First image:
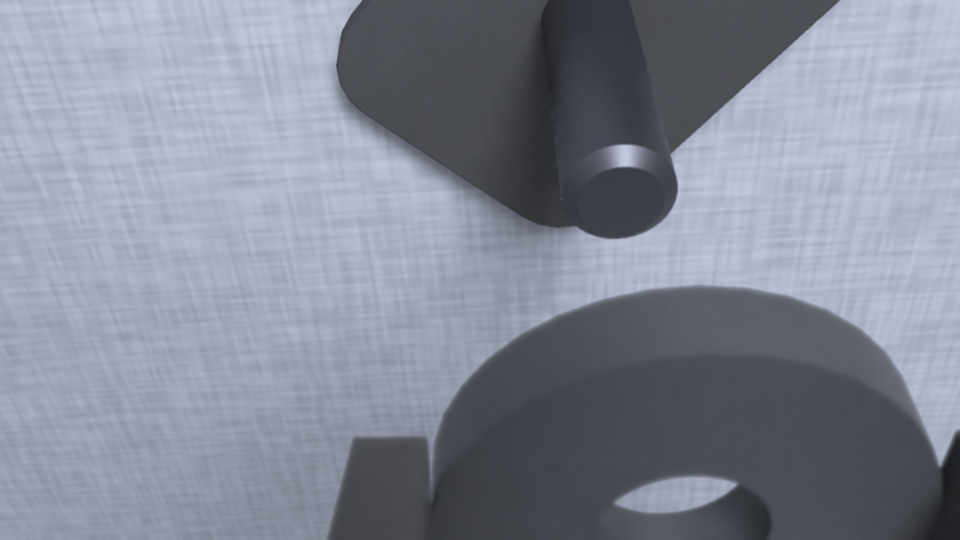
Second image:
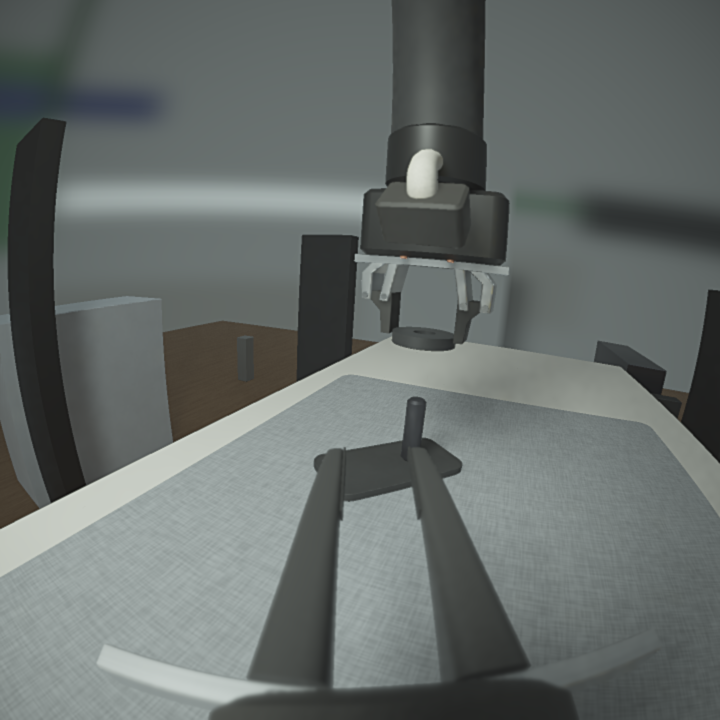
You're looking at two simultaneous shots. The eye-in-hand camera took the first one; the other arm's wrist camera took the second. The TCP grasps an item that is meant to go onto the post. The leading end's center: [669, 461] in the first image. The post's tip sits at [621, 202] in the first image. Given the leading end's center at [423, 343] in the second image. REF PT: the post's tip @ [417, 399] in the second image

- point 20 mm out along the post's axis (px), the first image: [640, 302]
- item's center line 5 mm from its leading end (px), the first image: [676, 501]
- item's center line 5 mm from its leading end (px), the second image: [424, 337]
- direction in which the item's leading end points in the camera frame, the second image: [-0.06, 0.97, 0.25]
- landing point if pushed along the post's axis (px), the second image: [417, 399]
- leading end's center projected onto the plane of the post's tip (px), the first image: [619, 203]
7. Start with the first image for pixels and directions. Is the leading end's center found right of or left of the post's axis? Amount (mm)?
left, 0.2 mm
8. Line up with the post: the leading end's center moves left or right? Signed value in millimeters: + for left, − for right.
-0.2
